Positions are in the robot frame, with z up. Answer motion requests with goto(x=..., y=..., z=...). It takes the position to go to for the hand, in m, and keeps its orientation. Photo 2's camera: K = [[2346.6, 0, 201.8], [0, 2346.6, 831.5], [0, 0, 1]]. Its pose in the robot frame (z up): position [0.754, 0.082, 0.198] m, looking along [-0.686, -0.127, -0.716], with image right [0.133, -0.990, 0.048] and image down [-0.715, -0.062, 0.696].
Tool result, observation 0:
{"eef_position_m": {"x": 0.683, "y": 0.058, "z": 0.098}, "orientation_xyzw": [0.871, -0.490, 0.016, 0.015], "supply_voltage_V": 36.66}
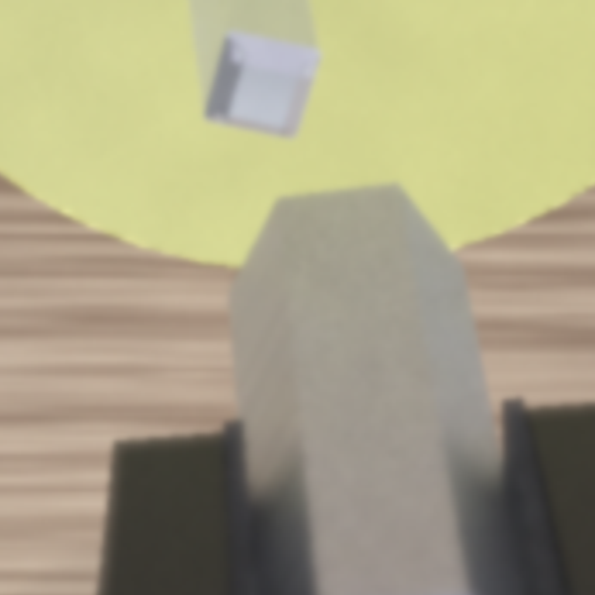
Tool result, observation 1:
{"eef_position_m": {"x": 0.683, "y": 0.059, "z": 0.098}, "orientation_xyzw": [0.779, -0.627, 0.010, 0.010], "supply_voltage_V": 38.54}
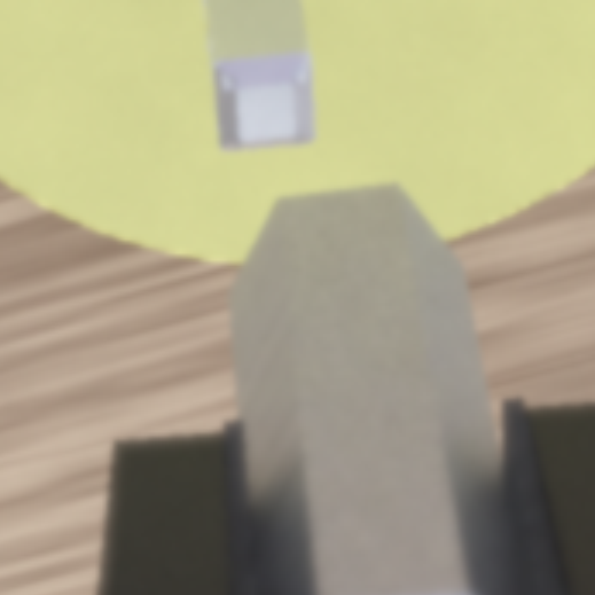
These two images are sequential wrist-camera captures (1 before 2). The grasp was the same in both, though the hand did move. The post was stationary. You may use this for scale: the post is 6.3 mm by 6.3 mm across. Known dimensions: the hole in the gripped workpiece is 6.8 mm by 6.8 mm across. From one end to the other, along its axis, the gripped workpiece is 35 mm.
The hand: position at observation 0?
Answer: {"x": 0.683, "y": 0.058, "z": 0.098}
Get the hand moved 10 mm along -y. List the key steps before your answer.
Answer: Now at {"x": 0.683, "y": 0.059, "z": 0.098}
Move by {"x": 0.000, "y": -0.010, "z": 0.000}
x: 0.683 + 0.000 = 0.683
y: 0.059 - 0.010 = 0.049
z: 0.098 + 0.000 = 0.098
=> goto(x=0.683, y=0.049, z=0.098)
